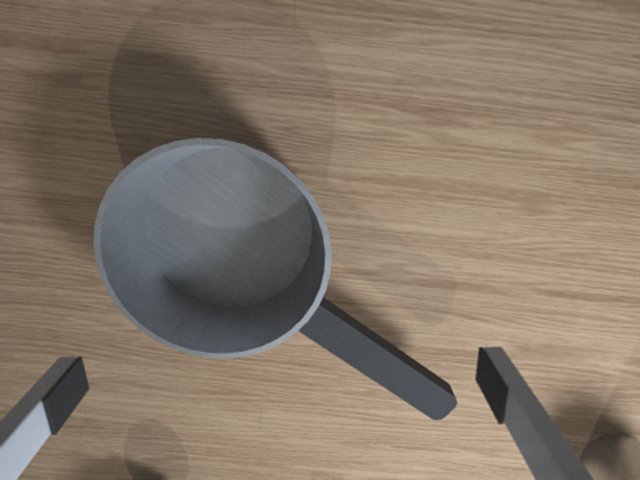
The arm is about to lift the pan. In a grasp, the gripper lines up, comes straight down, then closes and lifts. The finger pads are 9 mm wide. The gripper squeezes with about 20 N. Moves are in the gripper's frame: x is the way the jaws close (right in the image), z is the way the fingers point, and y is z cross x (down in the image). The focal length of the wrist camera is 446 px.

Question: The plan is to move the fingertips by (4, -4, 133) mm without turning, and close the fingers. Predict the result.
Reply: The fingers miss it, and close on air.
